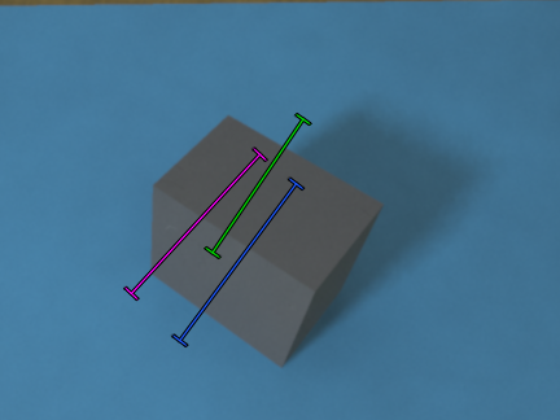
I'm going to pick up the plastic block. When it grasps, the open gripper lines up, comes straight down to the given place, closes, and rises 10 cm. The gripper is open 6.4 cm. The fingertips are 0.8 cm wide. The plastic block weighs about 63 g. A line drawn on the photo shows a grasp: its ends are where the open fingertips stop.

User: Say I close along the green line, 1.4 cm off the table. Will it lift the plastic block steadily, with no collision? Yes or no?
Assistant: No
